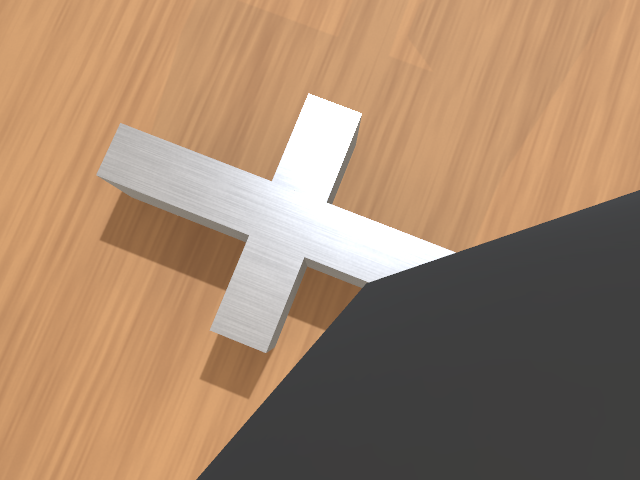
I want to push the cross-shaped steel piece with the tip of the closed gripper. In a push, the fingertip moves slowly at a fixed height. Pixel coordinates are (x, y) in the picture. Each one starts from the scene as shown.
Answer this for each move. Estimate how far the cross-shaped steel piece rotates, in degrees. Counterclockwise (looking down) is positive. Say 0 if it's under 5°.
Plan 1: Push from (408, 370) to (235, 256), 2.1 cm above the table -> -29
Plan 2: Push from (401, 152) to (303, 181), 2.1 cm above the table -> 17
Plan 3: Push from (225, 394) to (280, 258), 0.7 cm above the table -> 0
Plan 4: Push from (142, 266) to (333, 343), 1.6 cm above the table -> 43
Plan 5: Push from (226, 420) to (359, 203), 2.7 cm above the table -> 43
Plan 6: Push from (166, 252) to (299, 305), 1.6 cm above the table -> 30
